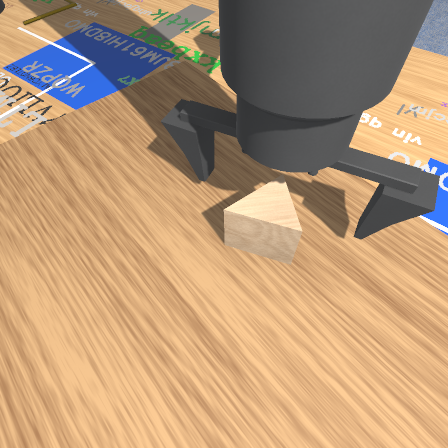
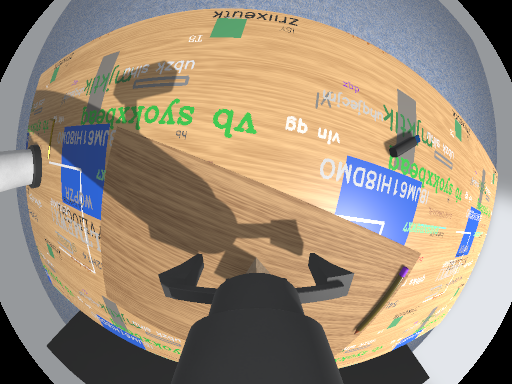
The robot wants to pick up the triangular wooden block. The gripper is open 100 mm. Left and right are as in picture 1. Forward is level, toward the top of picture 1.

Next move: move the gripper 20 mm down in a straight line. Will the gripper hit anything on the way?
Yes
